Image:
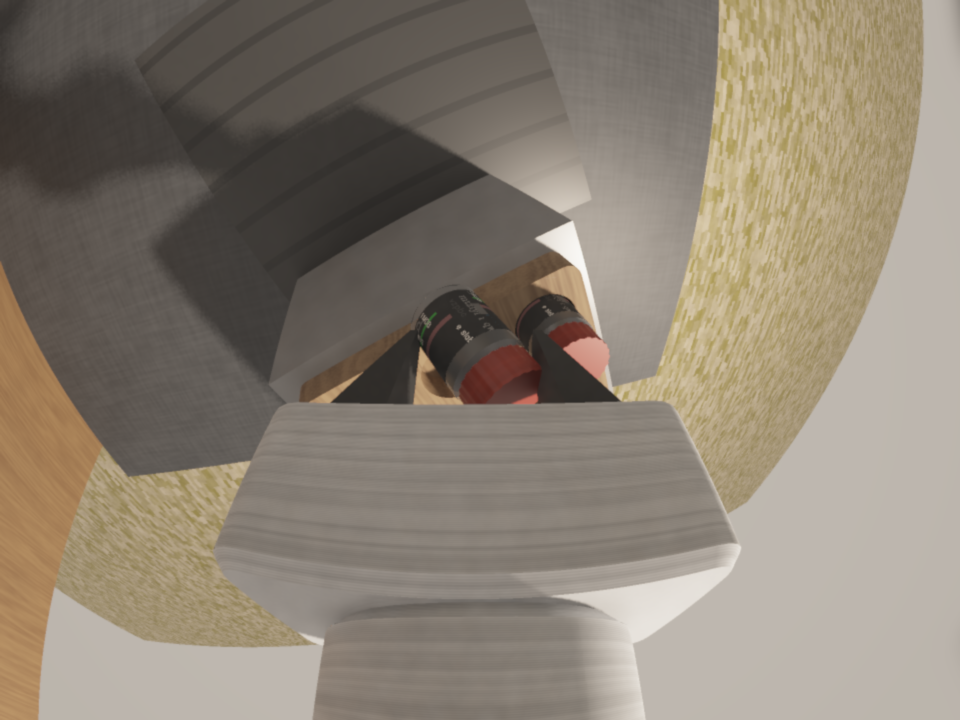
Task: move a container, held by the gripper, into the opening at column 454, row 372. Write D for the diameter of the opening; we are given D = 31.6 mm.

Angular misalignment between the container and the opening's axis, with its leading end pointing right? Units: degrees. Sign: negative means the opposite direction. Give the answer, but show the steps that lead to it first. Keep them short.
Leading end at (442, 313)
30 mm back along its center line: (483, 363)
If it were straight, that would be at (460, 357)
The difference has a component of 20.4 px right
At about 2.96 px/mm, that's 20.4 / 2.96 = 6.9 mm
Its rear end leans asin(6.9 / 30) = 13° that way, so its leading end points left
Answer: -13
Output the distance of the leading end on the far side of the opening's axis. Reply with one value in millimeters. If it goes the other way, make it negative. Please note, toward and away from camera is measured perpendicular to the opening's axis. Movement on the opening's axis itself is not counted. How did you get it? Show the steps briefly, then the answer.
Leading end at (442, 313), opening at (454, 372)
Gap along the axis ≈ 6.3 mm
Pushed straight in, it lands at (439, 305)
Its miss has a component of 67.5 px toward the camera
Scale that way ≈ 1.88 px/mm
Offset = 67.5 / 1.88 = 35.9 mm
Answer: -35.9
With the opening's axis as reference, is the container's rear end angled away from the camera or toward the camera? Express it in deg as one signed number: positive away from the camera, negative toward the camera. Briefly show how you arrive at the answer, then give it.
Leading end at (442, 313)
30 mm back along its center line: (483, 363)
If it were straight, that would be at (460, 357)
The difference has a component of 18.3 px away from the camera
At about 2.28 px/mm, that's 18.3 / 2.28 = 8.0 mm
Its rear end leans asin(8.0 / 30) = 15° that way, so its leading end points toward the camera
Answer: 15
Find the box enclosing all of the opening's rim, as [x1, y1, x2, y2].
[421, 343, 487, 397]
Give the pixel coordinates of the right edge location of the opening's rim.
(486, 359)
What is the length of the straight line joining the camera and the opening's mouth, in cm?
17.7 cm
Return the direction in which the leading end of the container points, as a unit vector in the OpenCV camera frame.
[-0.54, -0.66, 0.53]
